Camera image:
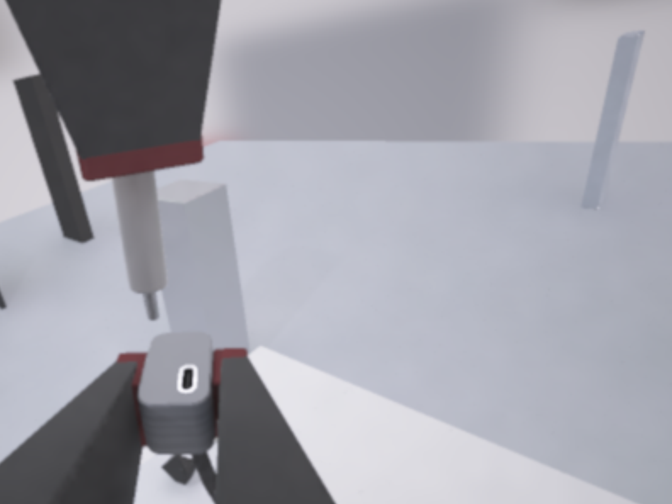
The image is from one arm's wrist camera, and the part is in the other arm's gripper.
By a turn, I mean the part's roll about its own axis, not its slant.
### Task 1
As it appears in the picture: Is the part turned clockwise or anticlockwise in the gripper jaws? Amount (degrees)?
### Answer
0°
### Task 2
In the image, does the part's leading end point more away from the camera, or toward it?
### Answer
away
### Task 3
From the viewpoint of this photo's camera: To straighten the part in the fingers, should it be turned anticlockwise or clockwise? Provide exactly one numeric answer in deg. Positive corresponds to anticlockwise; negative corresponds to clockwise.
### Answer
0
